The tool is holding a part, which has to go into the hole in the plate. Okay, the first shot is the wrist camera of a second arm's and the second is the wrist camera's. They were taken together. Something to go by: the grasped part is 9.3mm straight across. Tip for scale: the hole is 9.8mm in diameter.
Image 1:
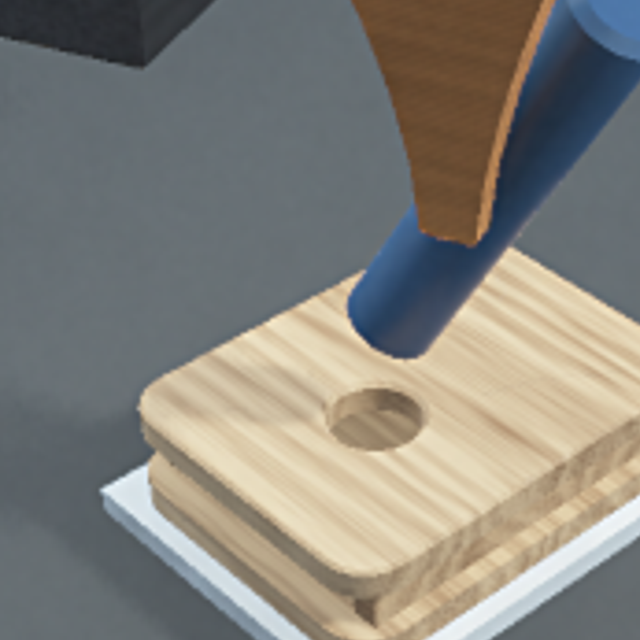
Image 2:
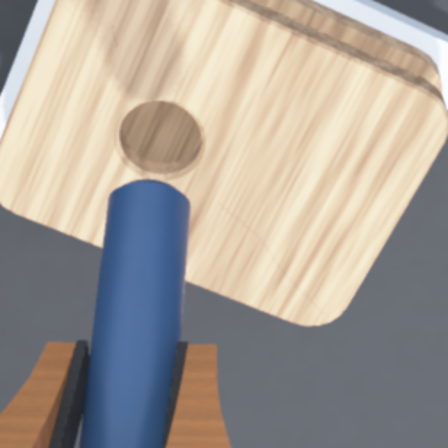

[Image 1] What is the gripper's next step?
Swing the part's tail end 26° left and 13° farther from the camera, pivoting on its tip. Move the part 1.1 mm left. Then slide it straight in.
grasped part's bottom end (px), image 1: (385, 326)
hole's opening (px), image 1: (375, 414)
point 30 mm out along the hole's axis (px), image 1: (372, 155)
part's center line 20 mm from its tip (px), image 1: (485, 192)
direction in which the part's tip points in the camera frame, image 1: [-0.45, 0.51, 0.73]
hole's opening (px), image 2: (159, 140)
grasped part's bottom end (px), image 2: (150, 196)
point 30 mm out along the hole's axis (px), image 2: (128, 278)
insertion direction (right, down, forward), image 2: [0.00, -0.50, 0.86]
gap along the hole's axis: 11.4 mm
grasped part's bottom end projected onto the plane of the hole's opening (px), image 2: (160, 149)
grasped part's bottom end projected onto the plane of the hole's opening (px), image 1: (386, 417)
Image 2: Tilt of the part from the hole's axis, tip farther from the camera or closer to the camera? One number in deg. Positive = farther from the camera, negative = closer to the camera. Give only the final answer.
-28
